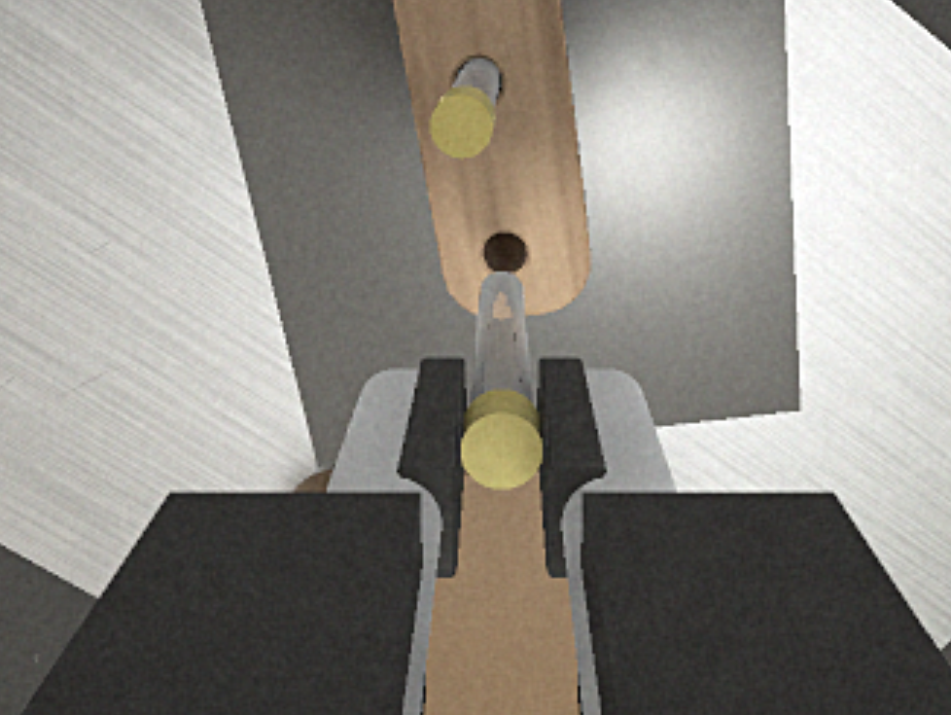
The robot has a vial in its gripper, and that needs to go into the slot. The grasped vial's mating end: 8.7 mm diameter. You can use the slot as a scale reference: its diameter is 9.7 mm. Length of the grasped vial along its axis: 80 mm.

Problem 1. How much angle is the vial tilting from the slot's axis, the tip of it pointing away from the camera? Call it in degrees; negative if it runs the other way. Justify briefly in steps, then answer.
If it were straight, the vial would be seen about 19° from end-on
It's seen about 14° from end-on
Its back end leans 19 - 14 = 5° towards the camera, so its tip points away from the camera
Final answer: 5

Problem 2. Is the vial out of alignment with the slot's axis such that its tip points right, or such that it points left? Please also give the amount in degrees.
Left, 2 degrees

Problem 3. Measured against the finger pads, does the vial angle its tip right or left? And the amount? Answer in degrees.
0 degrees

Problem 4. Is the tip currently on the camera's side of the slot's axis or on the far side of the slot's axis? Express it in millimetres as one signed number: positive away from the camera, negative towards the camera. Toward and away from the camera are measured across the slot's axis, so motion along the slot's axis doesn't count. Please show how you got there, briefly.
Tip at (501, 292), slot at (504, 254)
Gap along the axis ≈ 27.1 mm
Pushed straight in, it lands at (507, 250)
Its miss has a component of 4.1 px towards the camera
Scale that way ≈ 4.45 px/mm
Offset = 4.1 / 4.45 = 0.9 mm
Final answer: -0.9

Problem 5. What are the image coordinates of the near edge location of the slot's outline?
(507, 232)

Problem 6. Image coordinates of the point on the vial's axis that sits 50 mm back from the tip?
(501, 374)

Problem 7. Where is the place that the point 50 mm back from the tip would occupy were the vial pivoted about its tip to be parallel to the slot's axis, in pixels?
(487, 399)
